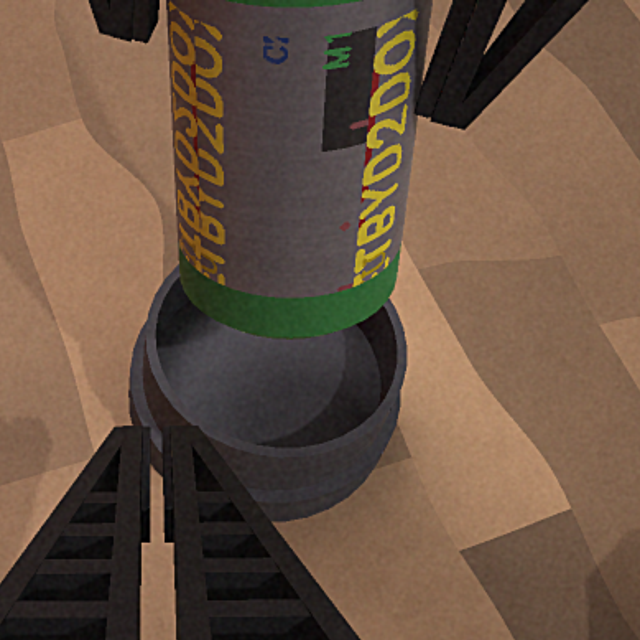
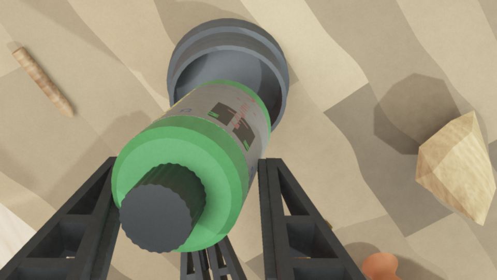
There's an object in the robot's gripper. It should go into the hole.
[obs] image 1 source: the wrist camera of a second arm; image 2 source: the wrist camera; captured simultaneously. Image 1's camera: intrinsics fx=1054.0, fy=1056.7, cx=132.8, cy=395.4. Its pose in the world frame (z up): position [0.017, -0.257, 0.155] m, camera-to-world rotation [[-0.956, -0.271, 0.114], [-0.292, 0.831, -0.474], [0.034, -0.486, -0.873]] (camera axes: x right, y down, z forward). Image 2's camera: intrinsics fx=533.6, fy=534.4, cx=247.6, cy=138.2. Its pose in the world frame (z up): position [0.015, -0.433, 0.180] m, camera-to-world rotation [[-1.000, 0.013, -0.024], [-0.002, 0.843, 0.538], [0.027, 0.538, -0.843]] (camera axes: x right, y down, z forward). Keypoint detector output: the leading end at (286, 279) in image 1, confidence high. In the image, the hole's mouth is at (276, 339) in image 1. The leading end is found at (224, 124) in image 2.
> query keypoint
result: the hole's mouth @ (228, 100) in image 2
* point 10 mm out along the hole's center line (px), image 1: (287, 301)
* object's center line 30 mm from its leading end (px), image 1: (294, 78)
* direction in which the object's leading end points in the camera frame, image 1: [0.07, 0.73, 0.68]
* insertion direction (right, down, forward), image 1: [-0.03, 0.49, 0.87]
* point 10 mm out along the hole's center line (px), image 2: (227, 115)
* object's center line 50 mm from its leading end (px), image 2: (181, 183)
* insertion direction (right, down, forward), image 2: [-0.03, -0.54, 0.84]
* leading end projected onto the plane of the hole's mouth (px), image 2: (225, 101)
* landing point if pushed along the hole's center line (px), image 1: (270, 338)
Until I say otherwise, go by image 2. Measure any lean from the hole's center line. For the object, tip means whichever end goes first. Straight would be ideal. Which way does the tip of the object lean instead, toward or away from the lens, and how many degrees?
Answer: Away from the lens, 15.0°
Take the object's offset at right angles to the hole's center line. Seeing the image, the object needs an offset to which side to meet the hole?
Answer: The right
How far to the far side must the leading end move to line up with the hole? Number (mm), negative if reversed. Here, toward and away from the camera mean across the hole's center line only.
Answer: 0
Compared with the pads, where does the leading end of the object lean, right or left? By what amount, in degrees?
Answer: right, 11.0 degrees
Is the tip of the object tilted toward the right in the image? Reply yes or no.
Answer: yes
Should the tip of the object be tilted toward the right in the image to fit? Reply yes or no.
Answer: no
